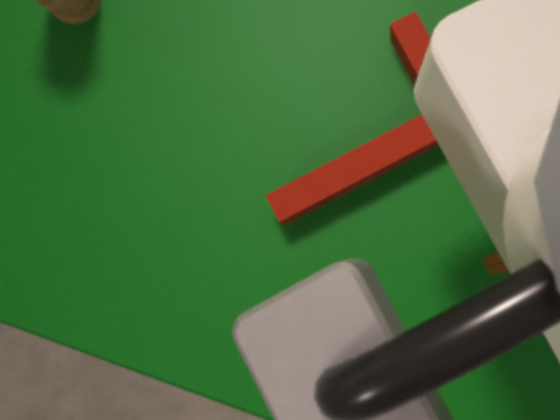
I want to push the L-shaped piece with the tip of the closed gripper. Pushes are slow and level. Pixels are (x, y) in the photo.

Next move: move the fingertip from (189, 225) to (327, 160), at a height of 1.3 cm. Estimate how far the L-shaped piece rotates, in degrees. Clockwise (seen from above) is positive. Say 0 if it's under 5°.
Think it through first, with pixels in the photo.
In the photo, it goes mostly right.
The center of mass is at (388, 131).
The push's line passes through the center of mass.
Pushing right, through the center of mass, slides it with almost no turn.
Answer: 0
